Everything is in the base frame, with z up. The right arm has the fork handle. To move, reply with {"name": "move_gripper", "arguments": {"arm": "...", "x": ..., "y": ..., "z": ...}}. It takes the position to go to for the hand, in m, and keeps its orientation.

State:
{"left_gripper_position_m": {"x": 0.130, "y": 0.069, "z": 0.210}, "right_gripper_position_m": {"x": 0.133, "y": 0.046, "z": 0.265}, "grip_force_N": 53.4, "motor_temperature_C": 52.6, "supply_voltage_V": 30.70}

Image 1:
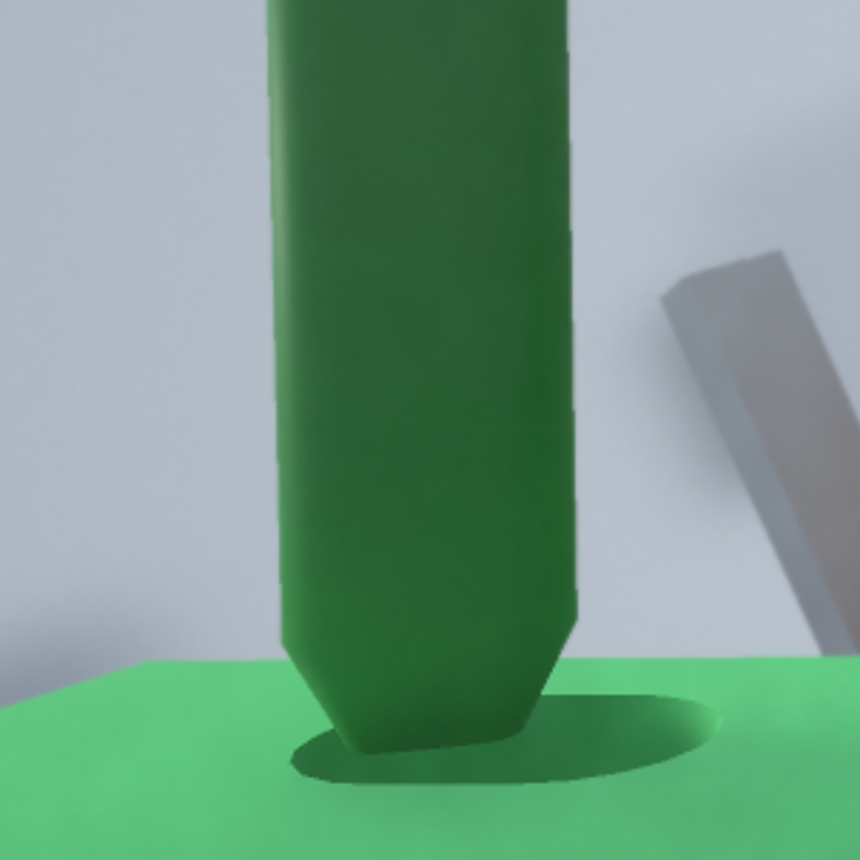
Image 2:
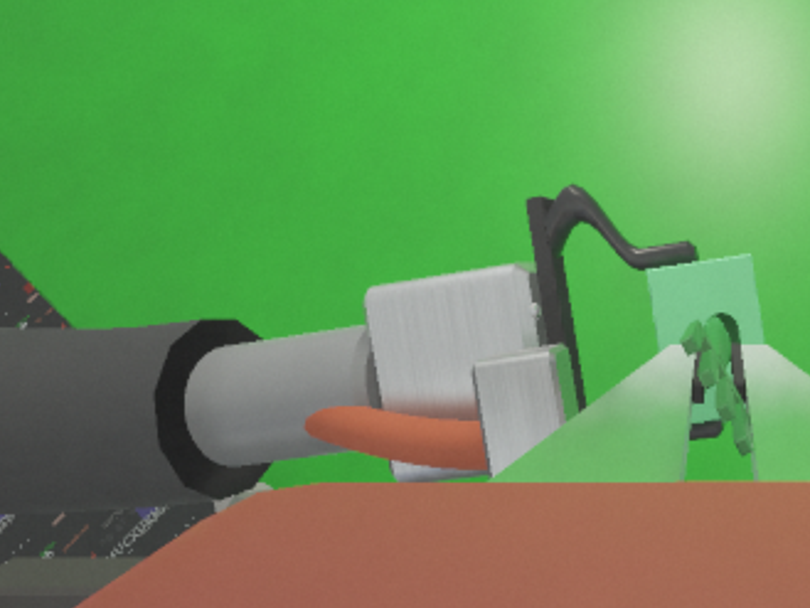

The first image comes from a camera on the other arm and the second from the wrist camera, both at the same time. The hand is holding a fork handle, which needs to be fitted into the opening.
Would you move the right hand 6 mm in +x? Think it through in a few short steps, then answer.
Now at {"x": 0.133, "y": 0.046, "z": 0.265}
Move by {"x": 0.006, "y": 0.000, "z": 0.000}
x: 0.133 + 0.006 = 0.139
y: 0.046 + 0.000 = 0.046
z: 0.265 + 0.000 = 0.265
=> {"name": "move_gripper", "arguments": {"arm": "right", "x": 0.139, "y": 0.046, "z": 0.265}}
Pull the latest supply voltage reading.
30.70 V
